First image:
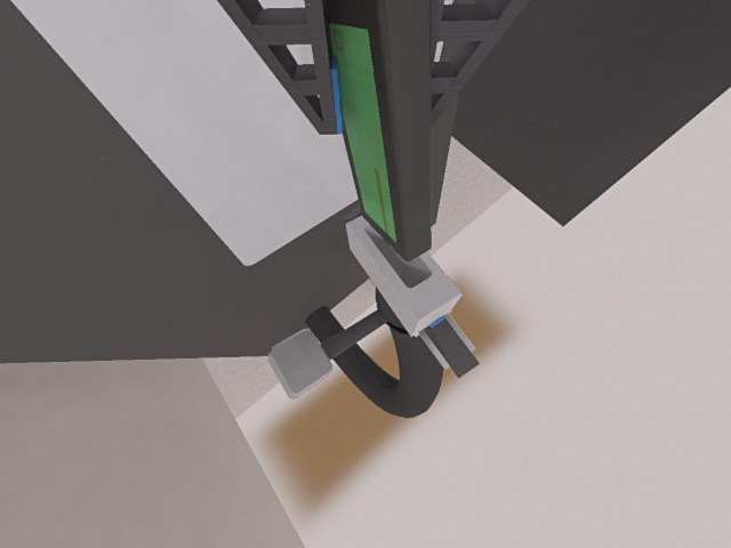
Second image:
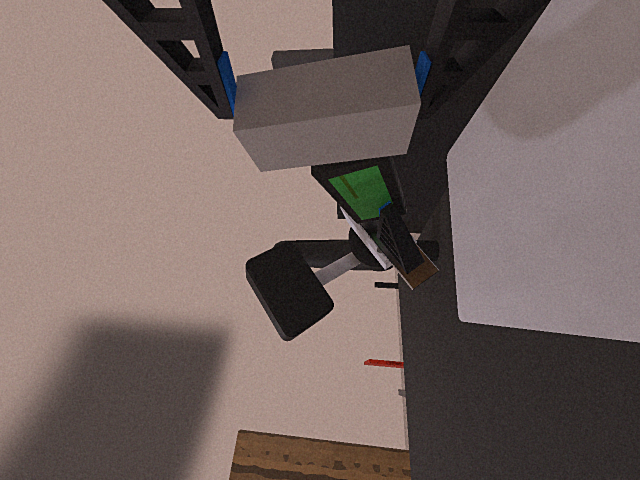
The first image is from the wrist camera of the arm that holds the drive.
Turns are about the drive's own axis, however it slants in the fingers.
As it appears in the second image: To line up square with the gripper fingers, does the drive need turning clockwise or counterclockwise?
Counterclockwise
